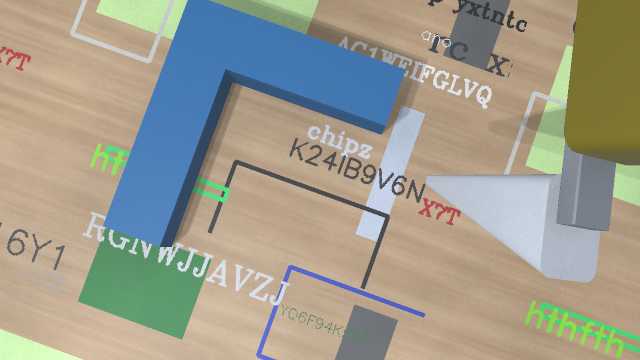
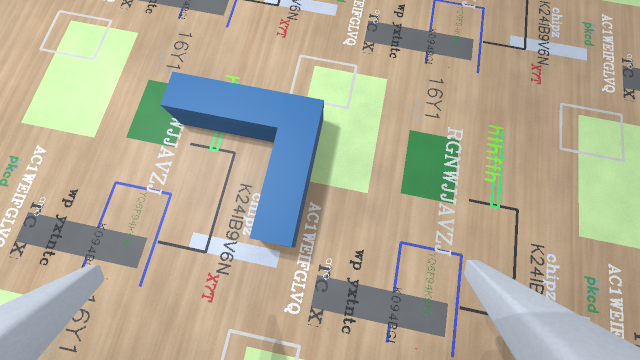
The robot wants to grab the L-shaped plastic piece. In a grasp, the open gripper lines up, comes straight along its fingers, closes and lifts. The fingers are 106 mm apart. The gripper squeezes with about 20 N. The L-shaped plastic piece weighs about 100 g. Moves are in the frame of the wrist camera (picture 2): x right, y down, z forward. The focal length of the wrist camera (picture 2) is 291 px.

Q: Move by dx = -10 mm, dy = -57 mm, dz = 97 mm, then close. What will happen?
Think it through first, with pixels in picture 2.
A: Open fingertips: (201, 131) and (371, 130)
Their height above the table: 23 mm
Way in: clear.
The fingers overlap it by 8 mm from their tips.
Width at the pads: 30 mm
Once gripped, the pads press on it about 15° from head-on.
Weight: about 100 g
Center of mass: (263, 142)
The pads can hold that.
Answer: It's held firmly, and lifts cleanly.

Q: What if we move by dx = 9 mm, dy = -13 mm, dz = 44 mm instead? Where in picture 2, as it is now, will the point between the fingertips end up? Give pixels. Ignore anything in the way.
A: (316, 209)

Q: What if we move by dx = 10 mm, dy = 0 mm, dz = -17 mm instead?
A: (317, 291)
